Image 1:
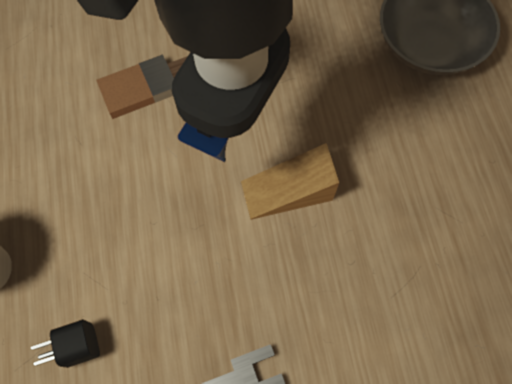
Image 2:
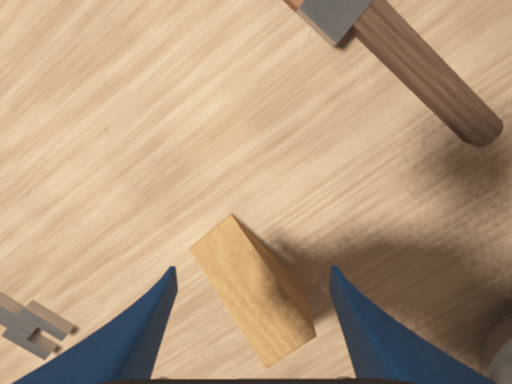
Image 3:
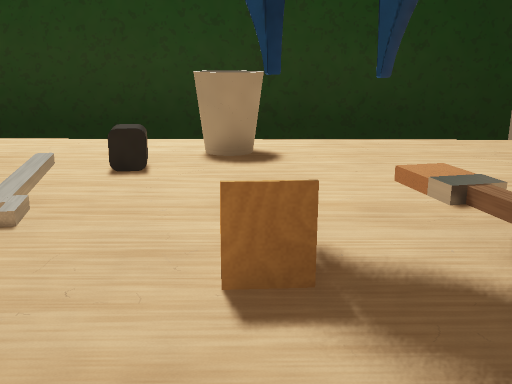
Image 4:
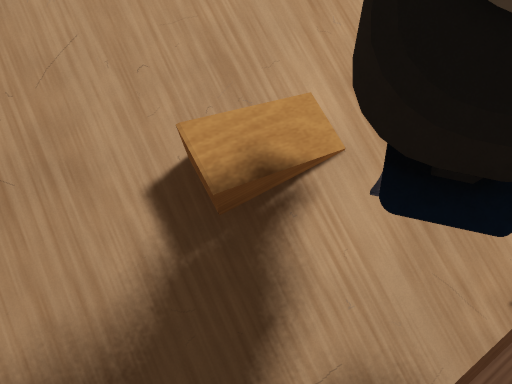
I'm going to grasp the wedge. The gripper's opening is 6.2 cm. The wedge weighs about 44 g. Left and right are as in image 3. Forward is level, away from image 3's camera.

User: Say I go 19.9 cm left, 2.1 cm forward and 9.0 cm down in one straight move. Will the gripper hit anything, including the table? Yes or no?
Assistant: Yes
